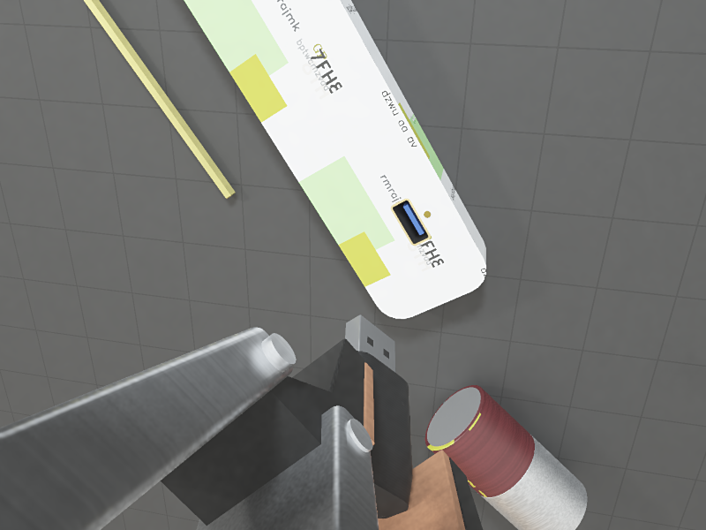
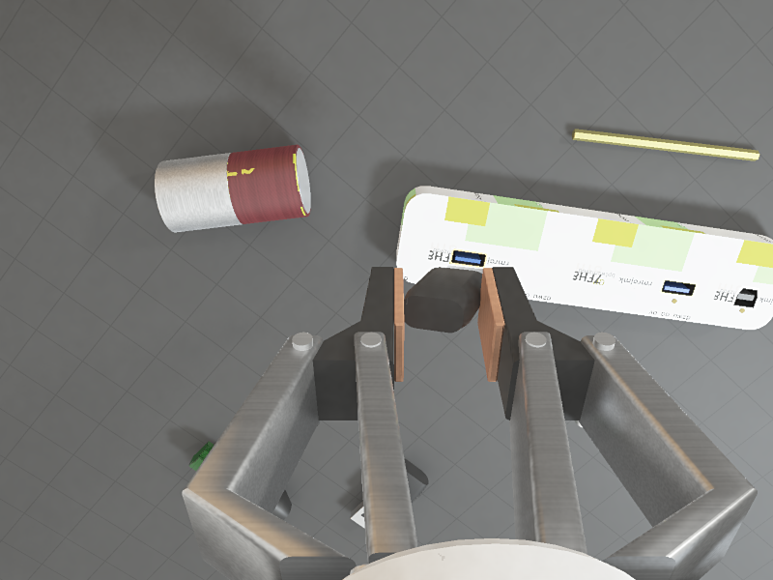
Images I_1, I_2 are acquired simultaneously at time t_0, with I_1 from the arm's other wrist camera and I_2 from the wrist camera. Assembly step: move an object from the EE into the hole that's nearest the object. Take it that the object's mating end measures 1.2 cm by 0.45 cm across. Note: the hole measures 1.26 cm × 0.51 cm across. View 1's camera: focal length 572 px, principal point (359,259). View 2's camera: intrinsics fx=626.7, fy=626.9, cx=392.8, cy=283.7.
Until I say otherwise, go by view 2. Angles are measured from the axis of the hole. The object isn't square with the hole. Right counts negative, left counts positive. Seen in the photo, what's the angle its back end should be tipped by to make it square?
-17°

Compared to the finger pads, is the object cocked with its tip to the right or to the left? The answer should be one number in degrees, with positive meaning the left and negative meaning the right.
-19

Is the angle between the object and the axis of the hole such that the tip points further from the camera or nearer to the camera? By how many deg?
further, 10 degrees

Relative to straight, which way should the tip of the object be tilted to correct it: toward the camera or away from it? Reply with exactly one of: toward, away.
toward

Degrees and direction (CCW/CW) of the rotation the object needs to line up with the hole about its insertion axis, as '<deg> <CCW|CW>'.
8 CW

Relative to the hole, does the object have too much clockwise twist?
No.

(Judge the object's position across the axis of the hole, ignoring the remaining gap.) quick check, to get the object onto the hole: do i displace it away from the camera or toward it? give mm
away from the camera, 11.1 mm

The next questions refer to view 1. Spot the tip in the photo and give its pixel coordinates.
(370,332)

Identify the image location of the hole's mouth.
(410,222)

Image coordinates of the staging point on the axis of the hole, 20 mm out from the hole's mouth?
(401,250)

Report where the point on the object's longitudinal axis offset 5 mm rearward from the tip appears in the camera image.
(370,349)

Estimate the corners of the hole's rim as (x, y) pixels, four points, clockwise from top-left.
(391,207), (407,199), (429,237), (413,244)

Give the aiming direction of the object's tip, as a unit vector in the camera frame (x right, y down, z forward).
[0.03, -0.66, 0.75]

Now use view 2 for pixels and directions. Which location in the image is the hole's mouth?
(468,258)

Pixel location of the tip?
(466,273)

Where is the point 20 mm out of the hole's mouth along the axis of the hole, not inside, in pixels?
(475,277)

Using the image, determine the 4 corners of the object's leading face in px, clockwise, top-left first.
(447,264), (485,268), (484,282), (447,278)

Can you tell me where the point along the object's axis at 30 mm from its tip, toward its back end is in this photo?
(440,303)

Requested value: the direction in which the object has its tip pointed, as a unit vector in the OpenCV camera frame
[0.33, -0.28, 0.90]

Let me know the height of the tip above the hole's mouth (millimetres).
42.5 mm

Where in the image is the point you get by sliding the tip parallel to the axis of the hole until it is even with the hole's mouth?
(453,233)

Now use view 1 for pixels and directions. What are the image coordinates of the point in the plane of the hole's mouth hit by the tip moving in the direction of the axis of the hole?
(396,256)

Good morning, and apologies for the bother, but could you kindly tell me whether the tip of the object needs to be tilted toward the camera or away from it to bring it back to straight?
Away

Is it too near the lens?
No
